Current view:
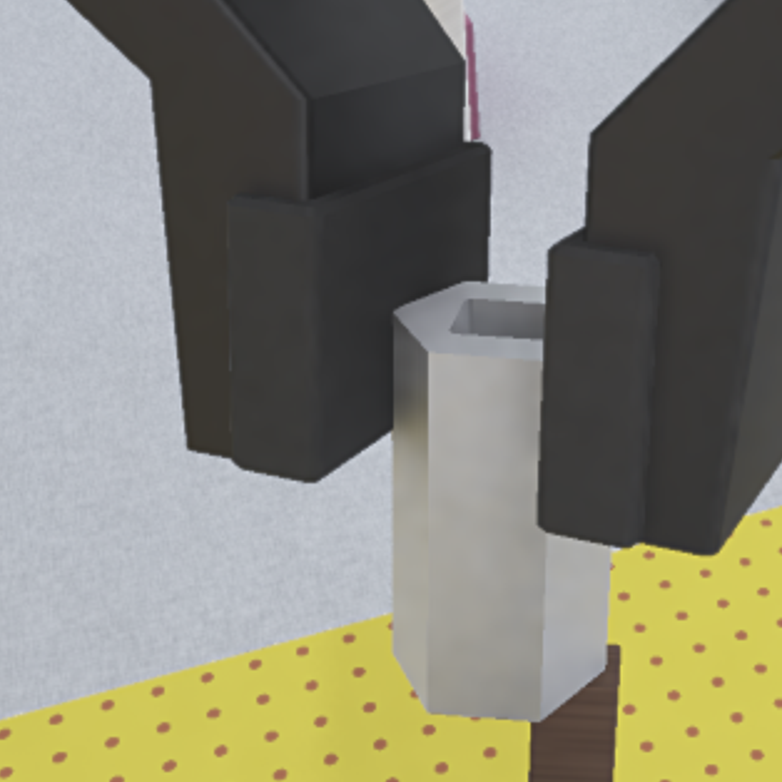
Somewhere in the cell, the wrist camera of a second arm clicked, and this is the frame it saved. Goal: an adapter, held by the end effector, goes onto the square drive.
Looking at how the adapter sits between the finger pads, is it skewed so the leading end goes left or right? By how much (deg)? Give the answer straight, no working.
left, 1°

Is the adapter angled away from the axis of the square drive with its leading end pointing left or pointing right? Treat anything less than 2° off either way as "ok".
ok

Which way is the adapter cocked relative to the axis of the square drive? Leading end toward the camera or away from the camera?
away

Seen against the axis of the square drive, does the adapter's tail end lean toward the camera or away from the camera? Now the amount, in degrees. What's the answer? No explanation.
toward, 4°

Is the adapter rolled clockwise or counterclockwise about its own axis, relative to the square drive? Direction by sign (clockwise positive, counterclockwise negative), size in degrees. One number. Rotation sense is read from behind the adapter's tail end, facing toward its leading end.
+3

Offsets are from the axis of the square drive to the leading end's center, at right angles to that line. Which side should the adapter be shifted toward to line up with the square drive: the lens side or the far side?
the far side

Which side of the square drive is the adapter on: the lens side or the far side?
the lens side
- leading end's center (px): (498, 664)
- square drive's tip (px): (578, 663)
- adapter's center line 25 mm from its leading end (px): (506, 348)
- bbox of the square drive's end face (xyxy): [531, 639, 621, 688]
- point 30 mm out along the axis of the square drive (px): (597, 277)
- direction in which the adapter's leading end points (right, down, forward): [-0.06, 0.94, 0.34]

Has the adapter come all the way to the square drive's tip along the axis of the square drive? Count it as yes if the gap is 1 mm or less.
yes
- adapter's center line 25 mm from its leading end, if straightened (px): (510, 341)
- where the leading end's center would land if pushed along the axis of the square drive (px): (498, 671)
